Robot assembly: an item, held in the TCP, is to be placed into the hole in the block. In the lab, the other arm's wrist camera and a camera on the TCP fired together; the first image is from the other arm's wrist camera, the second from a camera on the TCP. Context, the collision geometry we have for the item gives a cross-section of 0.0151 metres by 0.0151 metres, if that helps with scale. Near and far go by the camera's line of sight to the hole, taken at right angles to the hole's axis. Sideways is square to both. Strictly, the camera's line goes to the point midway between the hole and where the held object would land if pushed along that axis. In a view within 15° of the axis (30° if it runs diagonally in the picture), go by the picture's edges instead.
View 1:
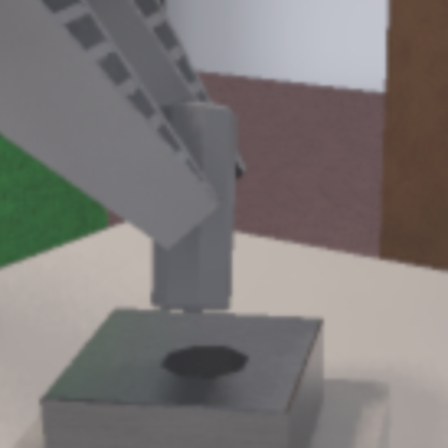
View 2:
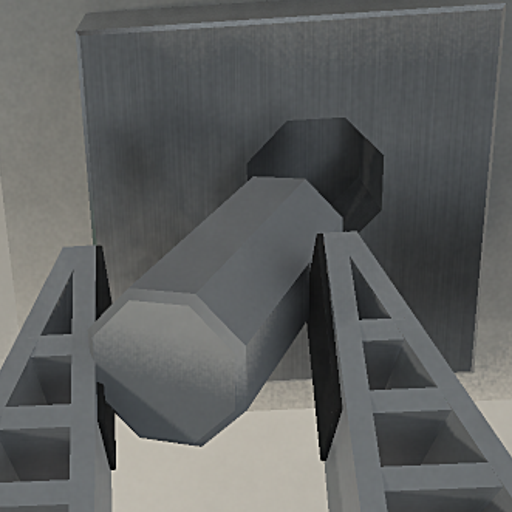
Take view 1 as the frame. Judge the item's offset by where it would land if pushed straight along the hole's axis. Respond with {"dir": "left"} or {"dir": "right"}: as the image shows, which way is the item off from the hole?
{"dir": "left"}
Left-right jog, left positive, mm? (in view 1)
-2.3 mm
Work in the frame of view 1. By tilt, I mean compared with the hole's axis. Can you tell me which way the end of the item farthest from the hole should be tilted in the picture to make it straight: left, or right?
Left
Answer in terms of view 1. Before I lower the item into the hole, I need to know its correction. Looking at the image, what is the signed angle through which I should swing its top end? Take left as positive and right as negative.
4°
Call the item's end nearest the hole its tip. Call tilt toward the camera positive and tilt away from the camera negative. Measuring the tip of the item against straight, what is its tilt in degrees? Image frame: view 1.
+21°
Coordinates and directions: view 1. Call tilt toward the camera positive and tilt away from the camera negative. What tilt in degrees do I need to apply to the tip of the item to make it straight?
-21°
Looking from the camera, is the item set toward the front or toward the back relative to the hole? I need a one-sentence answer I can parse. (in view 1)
It is set toward the back.
